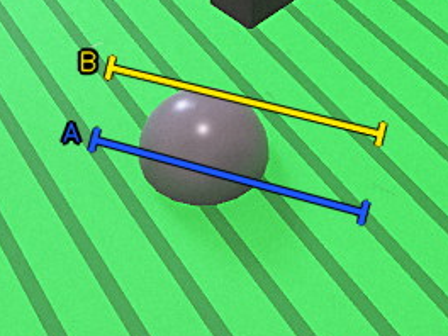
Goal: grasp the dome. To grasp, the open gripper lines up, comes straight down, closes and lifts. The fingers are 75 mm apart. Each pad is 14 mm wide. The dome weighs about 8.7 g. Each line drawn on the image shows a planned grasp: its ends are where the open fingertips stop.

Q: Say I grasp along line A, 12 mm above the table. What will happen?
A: It slips out as the fingers close.
